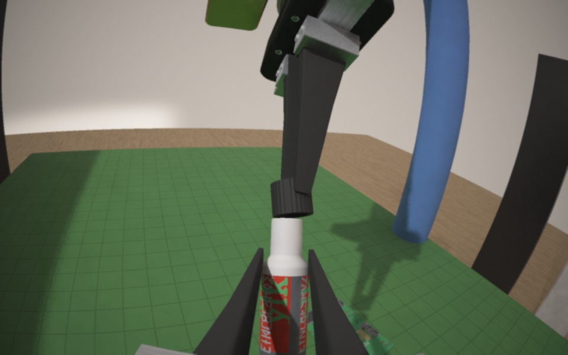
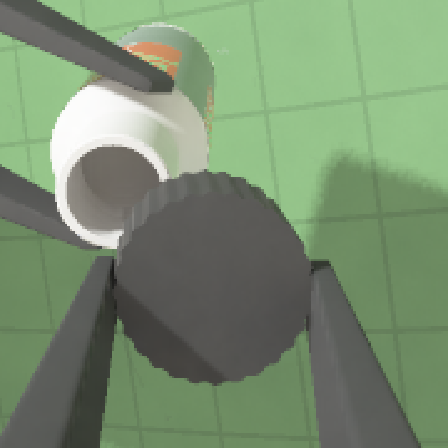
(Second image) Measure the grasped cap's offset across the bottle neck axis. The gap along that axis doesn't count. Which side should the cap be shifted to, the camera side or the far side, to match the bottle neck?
The camera side, 4.3 mm.

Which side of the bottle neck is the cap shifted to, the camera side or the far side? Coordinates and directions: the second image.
The far side, 4.3 mm.

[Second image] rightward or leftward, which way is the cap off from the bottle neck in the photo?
rightward

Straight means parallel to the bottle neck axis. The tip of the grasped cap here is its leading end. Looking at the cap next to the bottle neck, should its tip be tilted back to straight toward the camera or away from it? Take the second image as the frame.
Its tip should be tilted back toward the camera.

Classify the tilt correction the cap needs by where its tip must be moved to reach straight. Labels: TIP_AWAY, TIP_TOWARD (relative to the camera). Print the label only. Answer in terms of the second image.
TIP_TOWARD

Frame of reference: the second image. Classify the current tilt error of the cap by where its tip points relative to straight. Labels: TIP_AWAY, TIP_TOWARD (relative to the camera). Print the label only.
TIP_AWAY

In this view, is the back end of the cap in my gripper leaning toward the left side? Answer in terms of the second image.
No

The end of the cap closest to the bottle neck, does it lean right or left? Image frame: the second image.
It leans left.
